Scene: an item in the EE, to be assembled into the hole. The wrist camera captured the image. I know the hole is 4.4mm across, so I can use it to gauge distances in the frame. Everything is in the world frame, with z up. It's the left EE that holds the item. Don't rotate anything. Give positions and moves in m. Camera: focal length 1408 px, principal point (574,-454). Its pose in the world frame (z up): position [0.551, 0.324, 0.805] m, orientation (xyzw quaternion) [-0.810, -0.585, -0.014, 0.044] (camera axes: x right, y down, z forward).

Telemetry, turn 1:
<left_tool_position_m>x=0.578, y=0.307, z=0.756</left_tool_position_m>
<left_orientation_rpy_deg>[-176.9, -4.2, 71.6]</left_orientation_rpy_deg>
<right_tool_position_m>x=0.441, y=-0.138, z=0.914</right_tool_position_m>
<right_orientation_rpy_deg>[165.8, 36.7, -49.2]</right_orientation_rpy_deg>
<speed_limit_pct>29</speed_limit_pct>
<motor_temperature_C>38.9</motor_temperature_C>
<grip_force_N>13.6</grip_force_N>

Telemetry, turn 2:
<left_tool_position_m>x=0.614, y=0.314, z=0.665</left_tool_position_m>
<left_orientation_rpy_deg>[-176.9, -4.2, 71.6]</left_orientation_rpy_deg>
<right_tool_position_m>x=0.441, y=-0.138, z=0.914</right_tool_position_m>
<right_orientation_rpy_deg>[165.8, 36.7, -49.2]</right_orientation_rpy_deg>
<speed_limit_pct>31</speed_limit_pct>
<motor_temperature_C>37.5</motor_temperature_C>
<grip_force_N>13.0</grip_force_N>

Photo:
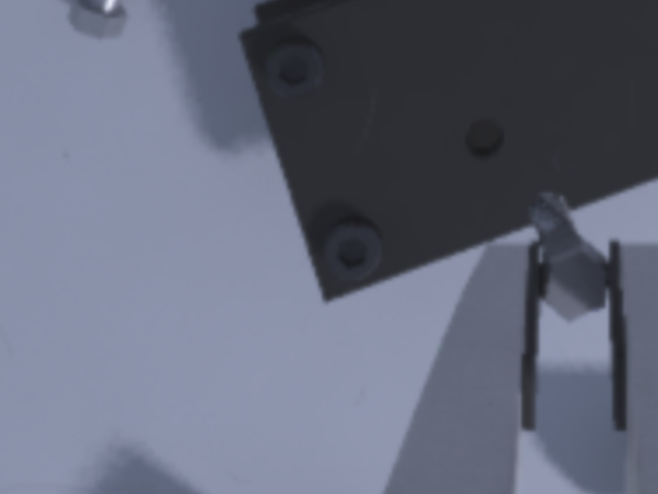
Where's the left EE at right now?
x=0.614, y=0.314, z=0.665
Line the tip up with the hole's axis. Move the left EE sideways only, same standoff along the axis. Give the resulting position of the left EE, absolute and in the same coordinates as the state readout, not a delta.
x=0.611, y=0.308, z=0.665
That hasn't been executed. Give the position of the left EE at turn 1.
x=0.578, y=0.307, z=0.756
